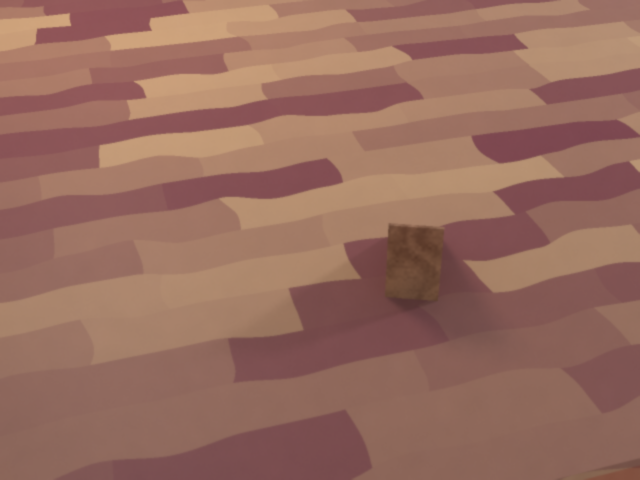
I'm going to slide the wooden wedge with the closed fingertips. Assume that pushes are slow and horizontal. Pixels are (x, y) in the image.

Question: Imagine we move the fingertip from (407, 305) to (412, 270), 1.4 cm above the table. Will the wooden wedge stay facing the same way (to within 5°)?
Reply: Yes
